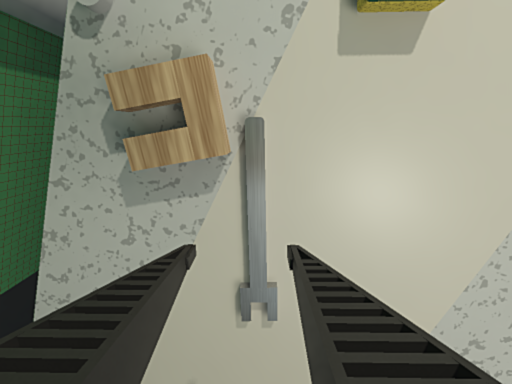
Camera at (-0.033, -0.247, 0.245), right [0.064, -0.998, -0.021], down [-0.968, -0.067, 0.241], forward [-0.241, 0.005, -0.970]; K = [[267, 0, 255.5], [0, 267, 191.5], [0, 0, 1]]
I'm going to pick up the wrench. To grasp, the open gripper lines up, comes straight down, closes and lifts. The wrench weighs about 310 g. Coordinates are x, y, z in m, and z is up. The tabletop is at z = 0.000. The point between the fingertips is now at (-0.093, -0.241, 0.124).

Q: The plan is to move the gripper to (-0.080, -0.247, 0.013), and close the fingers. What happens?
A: The fingers miss it, and close on air.

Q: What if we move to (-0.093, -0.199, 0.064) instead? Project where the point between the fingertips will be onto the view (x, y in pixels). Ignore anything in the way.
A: (189, 208)

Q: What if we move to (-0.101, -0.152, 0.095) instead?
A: (98, 230)
